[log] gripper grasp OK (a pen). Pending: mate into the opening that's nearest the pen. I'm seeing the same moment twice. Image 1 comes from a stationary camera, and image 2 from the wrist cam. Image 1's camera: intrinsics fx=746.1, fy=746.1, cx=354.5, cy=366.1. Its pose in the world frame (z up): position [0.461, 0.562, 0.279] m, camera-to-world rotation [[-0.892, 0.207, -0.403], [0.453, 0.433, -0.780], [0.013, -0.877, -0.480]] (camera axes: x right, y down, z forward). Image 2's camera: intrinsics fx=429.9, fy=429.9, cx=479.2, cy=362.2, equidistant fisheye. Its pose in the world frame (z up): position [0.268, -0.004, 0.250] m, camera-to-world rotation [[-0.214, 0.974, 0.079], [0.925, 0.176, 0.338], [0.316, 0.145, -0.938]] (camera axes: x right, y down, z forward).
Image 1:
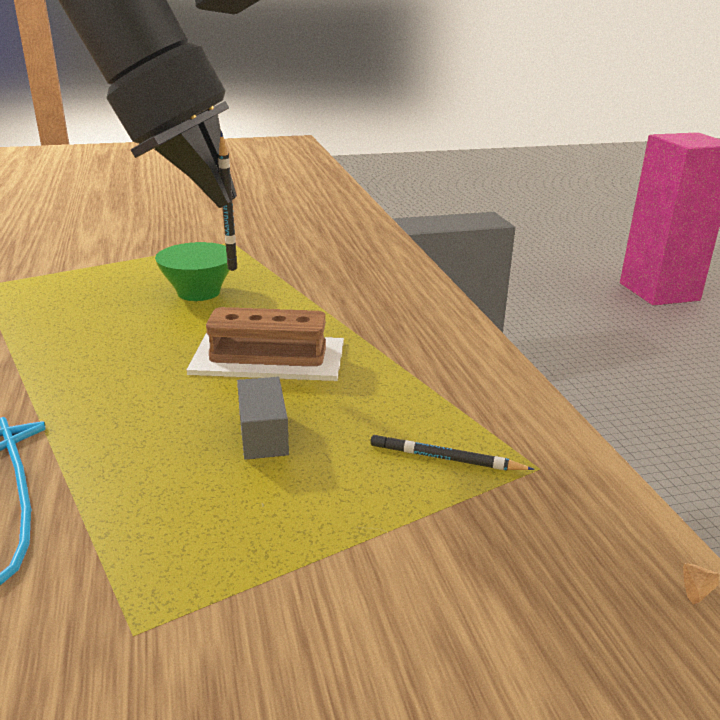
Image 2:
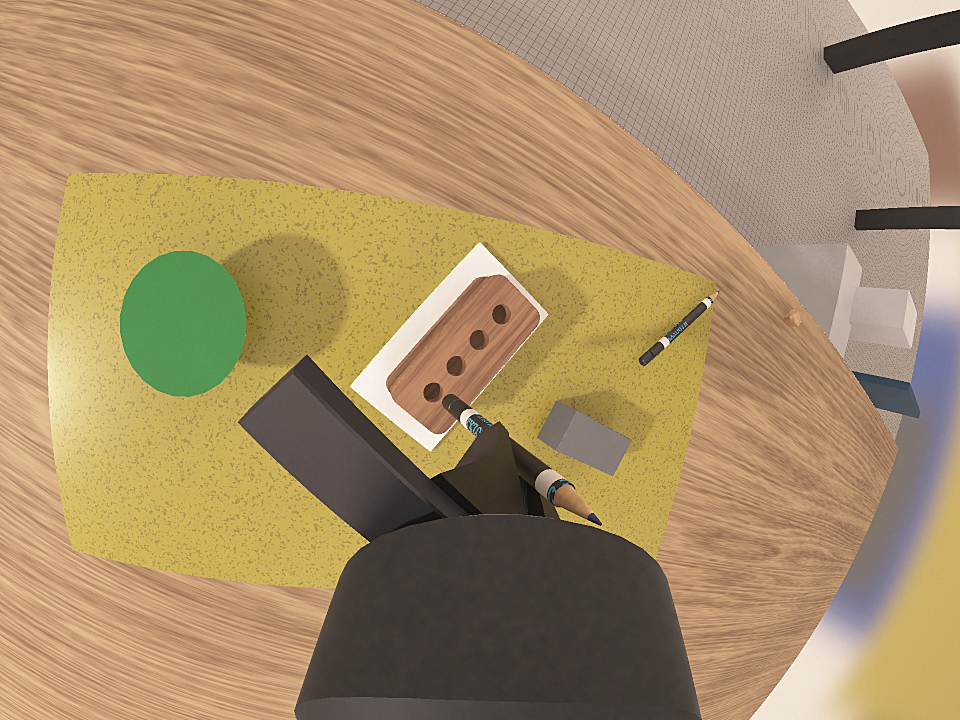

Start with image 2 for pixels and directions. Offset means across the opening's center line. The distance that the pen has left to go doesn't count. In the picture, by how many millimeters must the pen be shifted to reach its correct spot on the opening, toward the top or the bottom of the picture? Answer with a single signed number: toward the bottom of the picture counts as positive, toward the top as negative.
+4.3 mm
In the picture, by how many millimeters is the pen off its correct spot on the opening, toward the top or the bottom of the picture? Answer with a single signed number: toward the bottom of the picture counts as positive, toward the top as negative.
-4.3 mm
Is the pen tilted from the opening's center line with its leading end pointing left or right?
Left
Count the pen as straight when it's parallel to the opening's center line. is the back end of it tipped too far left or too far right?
right
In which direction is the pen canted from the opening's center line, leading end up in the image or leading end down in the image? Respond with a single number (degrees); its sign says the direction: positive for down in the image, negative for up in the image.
-4
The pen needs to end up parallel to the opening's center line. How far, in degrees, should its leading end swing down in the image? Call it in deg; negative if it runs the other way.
4
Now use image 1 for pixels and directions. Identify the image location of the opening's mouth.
(231, 316)
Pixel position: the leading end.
(232, 269)
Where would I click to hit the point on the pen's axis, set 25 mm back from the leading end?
(230, 238)
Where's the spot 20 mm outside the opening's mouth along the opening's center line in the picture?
(230, 292)
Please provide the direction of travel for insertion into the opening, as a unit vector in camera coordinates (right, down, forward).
[-0.01, 0.88, 0.48]
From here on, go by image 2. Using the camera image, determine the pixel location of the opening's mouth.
(433, 392)
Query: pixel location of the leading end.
(449, 401)
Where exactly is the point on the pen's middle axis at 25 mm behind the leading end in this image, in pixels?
(471, 419)
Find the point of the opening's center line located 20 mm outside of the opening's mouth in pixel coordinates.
(442, 401)
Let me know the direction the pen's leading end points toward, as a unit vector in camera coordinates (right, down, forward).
[-0.40, -0.20, 0.89]
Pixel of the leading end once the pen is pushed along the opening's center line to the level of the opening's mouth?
(431, 384)
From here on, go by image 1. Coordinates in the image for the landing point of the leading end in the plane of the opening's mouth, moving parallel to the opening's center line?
(235, 315)
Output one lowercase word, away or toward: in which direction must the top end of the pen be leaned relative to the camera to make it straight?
away
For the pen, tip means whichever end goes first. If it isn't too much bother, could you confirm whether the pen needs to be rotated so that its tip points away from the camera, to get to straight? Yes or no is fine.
No
